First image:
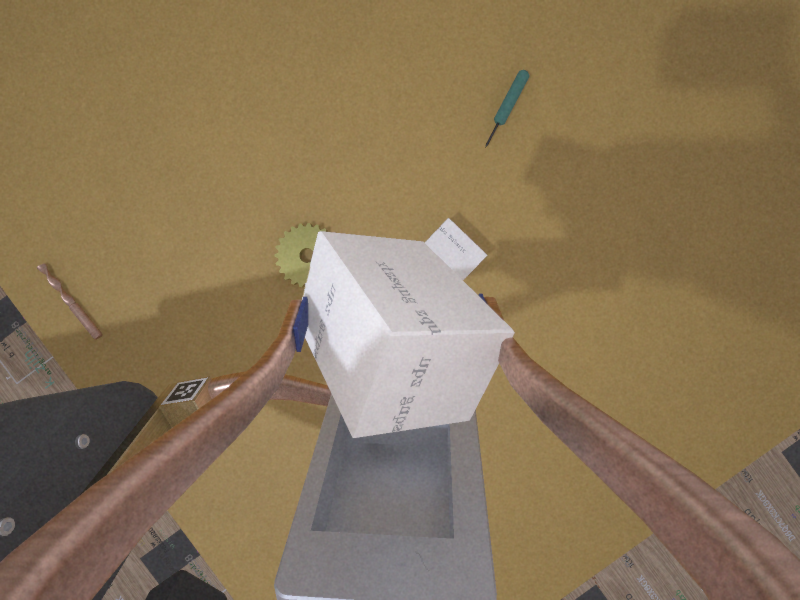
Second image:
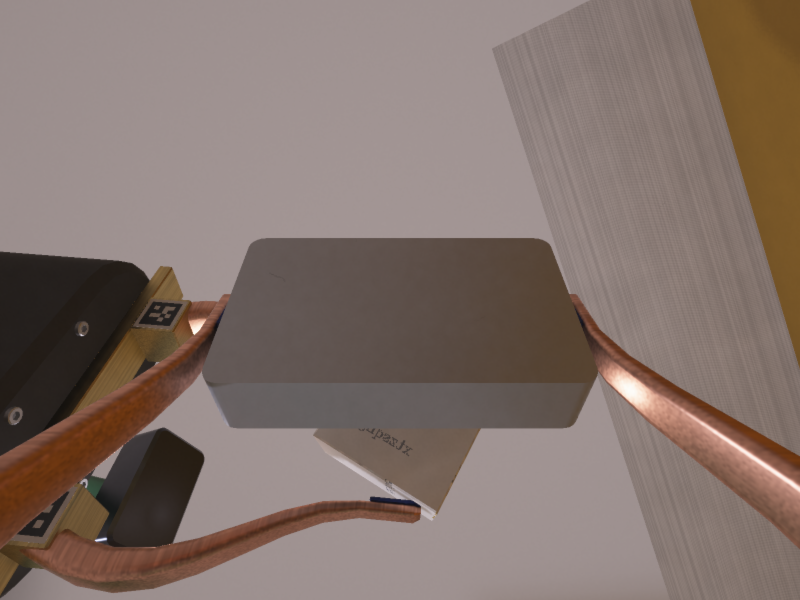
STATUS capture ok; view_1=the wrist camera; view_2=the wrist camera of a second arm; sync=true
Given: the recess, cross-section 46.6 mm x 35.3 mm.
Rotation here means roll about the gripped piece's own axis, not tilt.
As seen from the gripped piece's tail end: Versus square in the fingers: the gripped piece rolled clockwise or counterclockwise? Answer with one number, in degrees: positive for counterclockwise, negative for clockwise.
+25.6
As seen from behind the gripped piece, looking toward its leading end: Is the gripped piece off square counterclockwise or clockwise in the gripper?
counterclockwise
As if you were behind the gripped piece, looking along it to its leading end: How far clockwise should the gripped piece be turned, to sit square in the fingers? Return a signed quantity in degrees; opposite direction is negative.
+25.6
